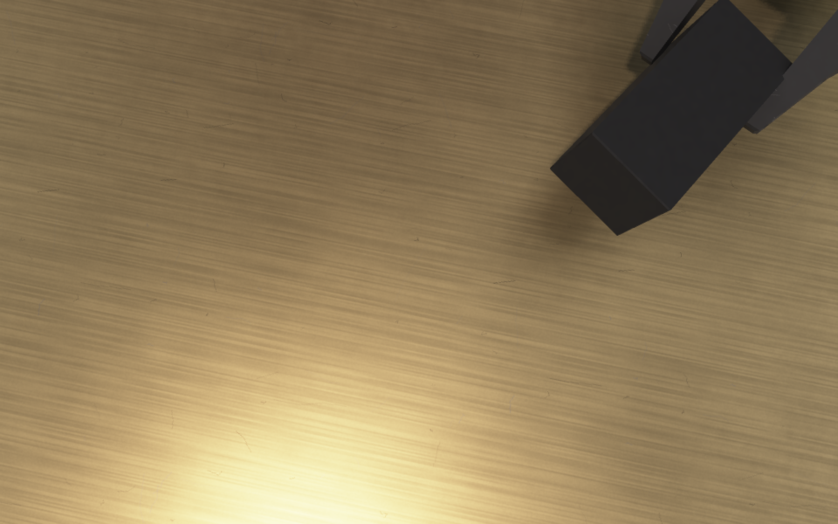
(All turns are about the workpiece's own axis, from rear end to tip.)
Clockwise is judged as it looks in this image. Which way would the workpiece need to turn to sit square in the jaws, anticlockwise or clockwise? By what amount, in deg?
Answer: anticlockwise, 16.0°
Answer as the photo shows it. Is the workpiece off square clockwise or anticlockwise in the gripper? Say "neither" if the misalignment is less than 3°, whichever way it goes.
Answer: clockwise
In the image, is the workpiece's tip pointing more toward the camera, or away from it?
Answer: toward
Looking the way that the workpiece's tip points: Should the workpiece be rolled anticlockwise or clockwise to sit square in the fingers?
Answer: clockwise
